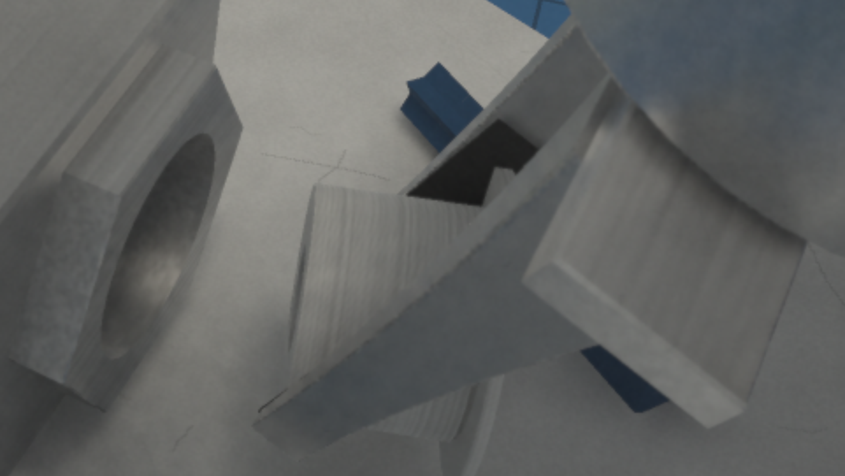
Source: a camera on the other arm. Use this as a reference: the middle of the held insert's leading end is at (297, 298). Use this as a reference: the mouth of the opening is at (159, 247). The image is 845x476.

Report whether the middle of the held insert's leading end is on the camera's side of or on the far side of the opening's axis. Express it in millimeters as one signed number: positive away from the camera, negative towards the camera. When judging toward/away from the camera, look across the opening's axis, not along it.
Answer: -1.9
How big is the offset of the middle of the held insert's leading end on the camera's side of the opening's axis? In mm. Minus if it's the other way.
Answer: 1.9
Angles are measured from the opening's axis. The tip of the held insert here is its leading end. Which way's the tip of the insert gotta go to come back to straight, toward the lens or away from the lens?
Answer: Away
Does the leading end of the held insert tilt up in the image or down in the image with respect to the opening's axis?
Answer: Down
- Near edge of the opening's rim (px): (128, 233)
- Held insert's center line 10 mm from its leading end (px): (358, 308)
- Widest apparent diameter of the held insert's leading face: 233 px
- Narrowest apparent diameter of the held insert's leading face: 12 px
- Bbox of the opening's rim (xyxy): [100, 133, 214, 358]
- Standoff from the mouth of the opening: 25.2 mm
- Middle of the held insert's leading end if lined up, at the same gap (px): (295, 306)
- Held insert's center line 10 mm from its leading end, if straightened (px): (353, 323)
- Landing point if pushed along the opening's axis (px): (160, 239)
